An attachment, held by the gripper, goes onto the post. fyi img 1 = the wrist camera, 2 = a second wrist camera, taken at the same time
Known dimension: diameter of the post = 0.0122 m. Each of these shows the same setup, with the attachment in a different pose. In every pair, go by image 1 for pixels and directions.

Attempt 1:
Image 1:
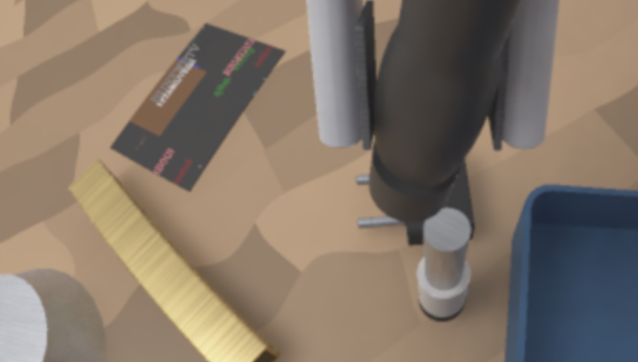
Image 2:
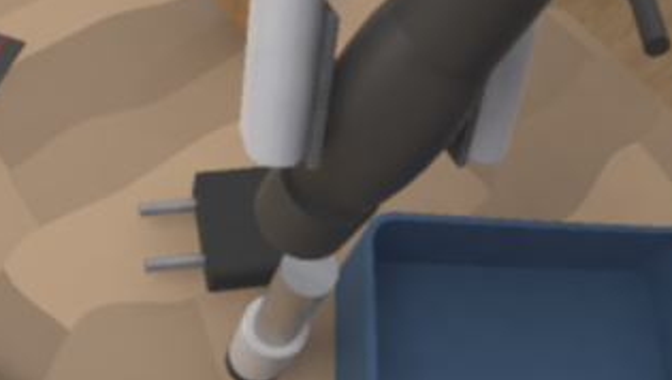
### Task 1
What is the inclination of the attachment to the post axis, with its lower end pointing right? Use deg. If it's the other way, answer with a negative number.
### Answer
-8.6
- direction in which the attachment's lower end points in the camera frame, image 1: [-0.16, 0.55, 0.82]

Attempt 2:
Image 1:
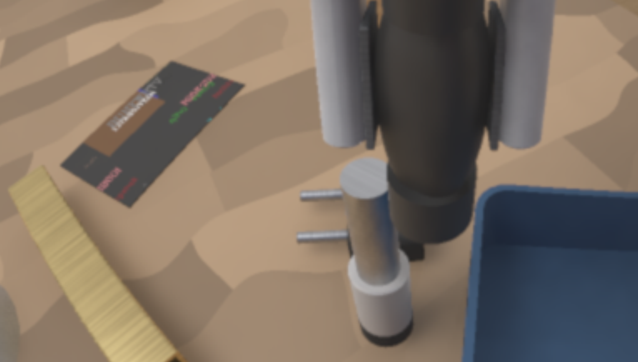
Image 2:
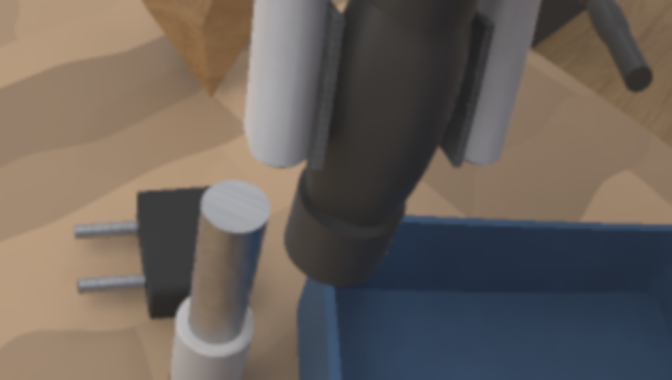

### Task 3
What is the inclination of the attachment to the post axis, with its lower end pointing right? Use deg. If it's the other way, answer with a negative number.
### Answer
+0.1
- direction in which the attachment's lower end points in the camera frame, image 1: [-0.02, 0.72, 0.69]
